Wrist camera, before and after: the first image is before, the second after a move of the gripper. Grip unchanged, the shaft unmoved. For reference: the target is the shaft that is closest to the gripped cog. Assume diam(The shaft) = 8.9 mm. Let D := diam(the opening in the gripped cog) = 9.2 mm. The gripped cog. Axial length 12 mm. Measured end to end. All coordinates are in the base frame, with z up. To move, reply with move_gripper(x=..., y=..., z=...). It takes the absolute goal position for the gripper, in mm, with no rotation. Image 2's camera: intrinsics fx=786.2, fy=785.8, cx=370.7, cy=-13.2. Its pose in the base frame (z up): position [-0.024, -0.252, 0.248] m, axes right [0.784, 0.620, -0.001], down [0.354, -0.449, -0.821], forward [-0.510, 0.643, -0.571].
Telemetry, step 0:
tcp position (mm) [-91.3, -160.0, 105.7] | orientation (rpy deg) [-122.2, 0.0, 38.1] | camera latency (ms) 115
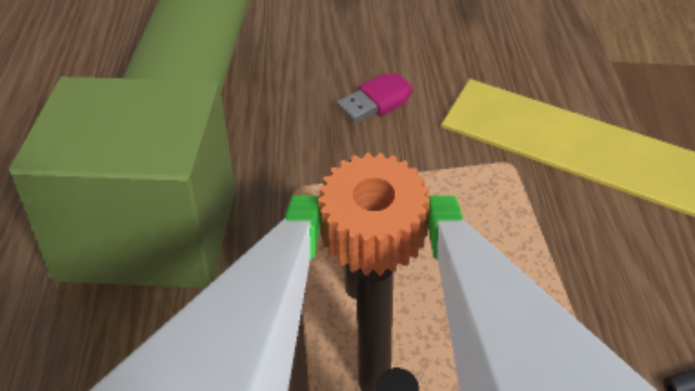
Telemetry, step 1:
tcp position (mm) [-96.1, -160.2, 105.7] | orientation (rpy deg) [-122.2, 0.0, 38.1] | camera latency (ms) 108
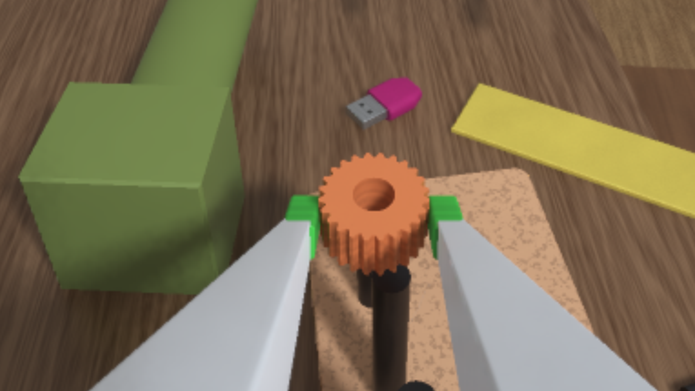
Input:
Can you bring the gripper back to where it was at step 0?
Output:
move_gripper(x=-91.3, y=-160.0, z=105.7)

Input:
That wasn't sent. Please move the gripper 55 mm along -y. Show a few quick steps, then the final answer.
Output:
Now at [-96.1, -160.2, 105.7]
Move by [0.0, -55.0, 0.0]
x: -96.1 + 0.0 = -96.1
y: -160.2 - 55.0 = -215.2
z: 105.7 + 0.0 = 105.7
So: move_gripper(x=-96.1, y=-215.2, z=105.7)
